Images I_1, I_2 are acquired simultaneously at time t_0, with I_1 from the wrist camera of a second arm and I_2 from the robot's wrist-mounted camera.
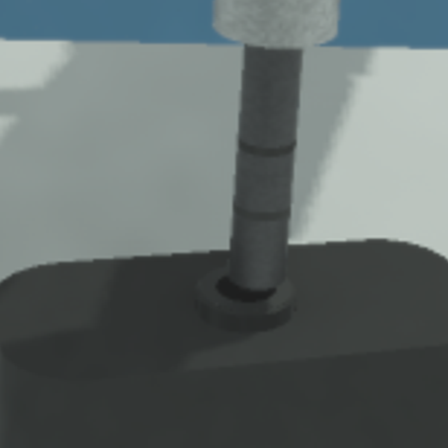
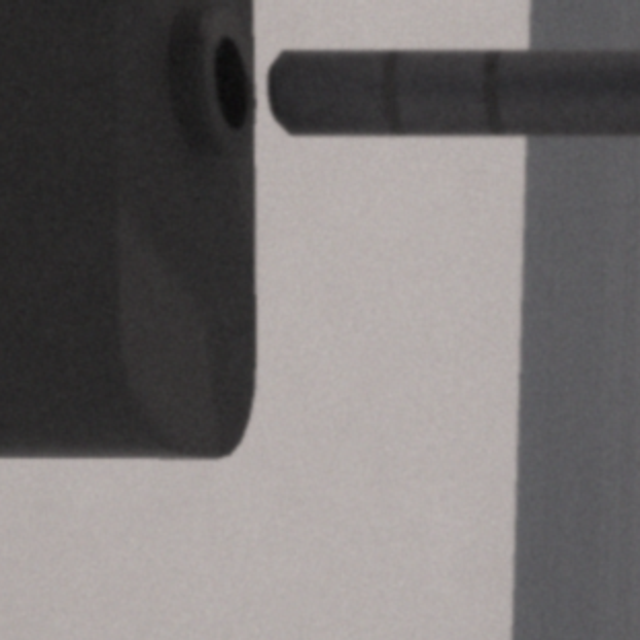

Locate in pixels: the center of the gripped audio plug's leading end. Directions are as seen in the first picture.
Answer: [256, 283]
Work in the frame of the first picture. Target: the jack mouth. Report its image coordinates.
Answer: [246, 287]
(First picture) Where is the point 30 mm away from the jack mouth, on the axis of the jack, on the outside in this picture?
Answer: [264, 36]
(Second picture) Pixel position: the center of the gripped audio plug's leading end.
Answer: [276, 93]
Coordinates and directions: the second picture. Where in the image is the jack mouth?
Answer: [230, 84]
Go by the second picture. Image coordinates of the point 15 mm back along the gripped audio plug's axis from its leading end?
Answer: [473, 93]
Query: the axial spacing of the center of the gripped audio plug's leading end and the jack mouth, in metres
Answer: 0.0023
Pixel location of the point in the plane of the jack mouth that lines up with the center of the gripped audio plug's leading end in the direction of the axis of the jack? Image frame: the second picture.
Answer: [246, 93]
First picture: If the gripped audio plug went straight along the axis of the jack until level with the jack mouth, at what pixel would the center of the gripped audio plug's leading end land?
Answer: [254, 301]
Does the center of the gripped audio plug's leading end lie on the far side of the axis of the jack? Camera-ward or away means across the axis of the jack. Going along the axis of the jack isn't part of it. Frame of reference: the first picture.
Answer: no
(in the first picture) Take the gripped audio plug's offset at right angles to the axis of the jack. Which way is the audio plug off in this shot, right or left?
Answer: It's off to the right.
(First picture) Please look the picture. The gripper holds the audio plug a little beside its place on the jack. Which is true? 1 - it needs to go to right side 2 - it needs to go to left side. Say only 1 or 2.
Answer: 2
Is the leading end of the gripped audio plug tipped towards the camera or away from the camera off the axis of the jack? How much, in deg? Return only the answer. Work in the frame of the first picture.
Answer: 0 deg
